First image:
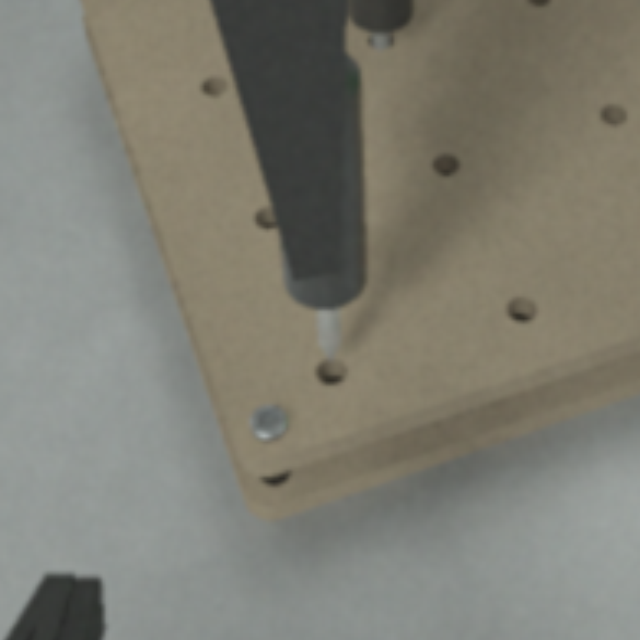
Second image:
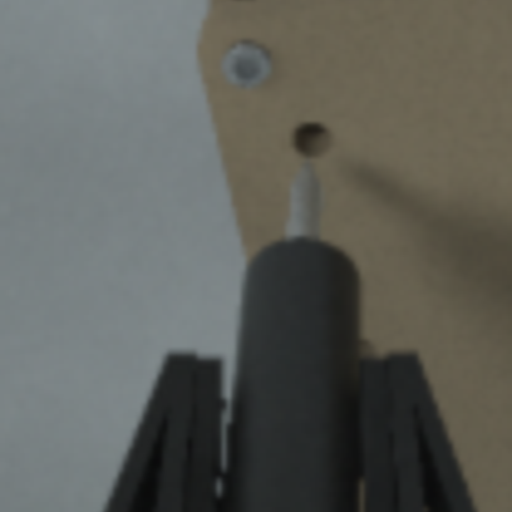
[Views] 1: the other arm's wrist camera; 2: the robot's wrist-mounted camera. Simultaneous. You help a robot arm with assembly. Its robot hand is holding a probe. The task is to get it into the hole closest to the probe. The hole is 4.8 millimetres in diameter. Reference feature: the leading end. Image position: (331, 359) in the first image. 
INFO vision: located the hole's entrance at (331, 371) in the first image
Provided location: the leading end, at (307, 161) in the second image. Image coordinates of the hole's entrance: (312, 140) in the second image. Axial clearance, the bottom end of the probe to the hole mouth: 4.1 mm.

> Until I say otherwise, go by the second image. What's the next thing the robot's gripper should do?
It's lined up and straight, so guide it straight in.
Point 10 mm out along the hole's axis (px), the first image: (329, 334)
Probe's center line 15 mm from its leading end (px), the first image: (327, 301)
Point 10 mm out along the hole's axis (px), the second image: (309, 192)
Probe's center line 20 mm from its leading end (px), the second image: (302, 276)
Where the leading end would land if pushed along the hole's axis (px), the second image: (309, 140)
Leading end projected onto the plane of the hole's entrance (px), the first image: (332, 373)

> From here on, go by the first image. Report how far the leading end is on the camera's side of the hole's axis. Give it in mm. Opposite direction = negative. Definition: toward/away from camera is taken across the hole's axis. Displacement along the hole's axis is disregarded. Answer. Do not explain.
0
